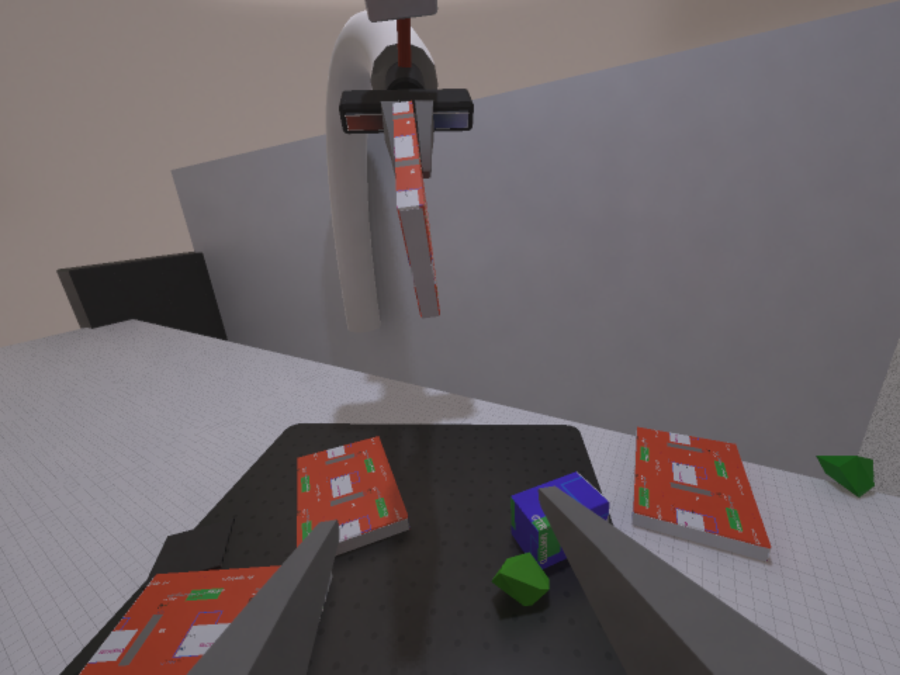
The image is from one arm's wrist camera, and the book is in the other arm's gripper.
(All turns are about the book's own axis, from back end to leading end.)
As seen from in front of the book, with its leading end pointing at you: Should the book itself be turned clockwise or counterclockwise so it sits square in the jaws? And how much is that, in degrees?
6° clockwise
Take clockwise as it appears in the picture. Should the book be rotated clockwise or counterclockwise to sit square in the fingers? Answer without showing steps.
clockwise
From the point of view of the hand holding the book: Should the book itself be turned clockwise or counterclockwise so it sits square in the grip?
counterclockwise
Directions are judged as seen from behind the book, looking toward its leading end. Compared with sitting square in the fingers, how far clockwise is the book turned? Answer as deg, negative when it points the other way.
6
